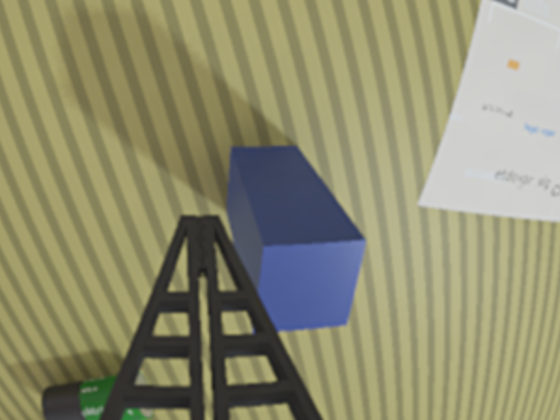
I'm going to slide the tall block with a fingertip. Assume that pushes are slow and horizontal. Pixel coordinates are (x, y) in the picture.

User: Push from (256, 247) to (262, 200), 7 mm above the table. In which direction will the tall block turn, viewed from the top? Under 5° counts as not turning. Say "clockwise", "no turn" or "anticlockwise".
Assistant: no turn
